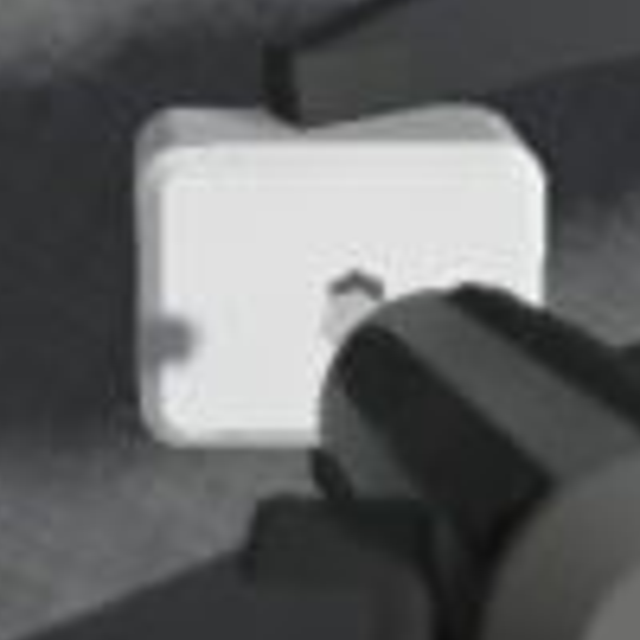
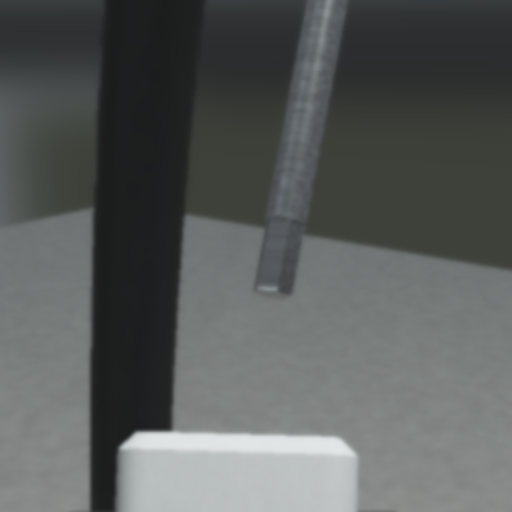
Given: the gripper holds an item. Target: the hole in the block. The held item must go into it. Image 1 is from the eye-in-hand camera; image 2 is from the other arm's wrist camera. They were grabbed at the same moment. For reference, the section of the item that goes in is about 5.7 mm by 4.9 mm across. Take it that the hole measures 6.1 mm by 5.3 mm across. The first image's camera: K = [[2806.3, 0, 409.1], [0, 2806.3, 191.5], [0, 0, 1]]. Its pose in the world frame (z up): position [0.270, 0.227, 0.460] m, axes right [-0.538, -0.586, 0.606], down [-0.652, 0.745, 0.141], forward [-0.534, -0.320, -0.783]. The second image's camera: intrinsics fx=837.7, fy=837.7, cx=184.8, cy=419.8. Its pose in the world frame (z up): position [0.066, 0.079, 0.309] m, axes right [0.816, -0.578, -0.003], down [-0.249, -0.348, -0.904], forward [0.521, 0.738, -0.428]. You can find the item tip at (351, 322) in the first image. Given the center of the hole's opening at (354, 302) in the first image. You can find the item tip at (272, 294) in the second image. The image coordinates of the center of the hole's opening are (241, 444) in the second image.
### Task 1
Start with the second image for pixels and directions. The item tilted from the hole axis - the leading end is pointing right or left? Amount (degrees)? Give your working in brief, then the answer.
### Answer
Leading end at (272, 294)
30 mm back along its center line: (311, 87)
If it were straight, that would be at (277, 86)
The difference has a component of 33.2 px right
At about 7.16 px/mm, that's 33.2 / 7.16 = 4.6 mm
Its rear end leans asin(4.6 / 30) = 9° that way, so its leading end points left
Answer: left, 9°
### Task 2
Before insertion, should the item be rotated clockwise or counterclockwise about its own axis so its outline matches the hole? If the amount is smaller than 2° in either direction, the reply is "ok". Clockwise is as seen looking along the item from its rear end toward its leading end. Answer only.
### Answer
counterclockwise
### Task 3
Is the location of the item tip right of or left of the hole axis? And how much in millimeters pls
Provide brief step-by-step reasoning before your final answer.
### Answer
Leading end at (272, 294), hole at (241, 444)
Gap along the axis ≈ 20.9 mm
Pushed straight in, it lands at (267, 446)
Its miss has a component of 26.8 px right
Scale that way ≈ 7.48 px/mm
Offset = 26.8 / 7.48 = 3.6 mm
Answer: right, 3.6 mm
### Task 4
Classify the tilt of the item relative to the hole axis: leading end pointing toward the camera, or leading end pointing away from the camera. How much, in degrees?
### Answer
away, 1°
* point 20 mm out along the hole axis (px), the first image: (376, 359)
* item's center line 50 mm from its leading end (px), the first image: (423, 393)
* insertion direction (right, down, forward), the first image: [-0.11, -0.20, 0.97]
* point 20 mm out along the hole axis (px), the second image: (245, 297)
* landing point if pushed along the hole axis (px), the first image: (330, 265)
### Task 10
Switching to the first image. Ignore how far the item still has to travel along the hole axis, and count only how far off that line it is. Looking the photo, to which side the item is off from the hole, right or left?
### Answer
Left
